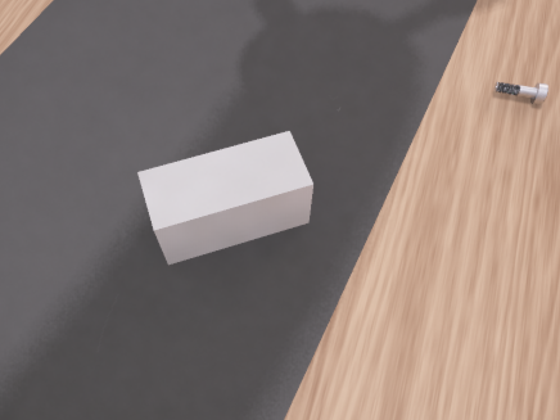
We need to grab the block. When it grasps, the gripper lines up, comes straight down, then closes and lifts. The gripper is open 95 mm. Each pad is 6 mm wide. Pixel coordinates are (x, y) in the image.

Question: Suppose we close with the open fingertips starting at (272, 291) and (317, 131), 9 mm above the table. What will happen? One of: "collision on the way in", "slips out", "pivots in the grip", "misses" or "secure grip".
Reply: slips out
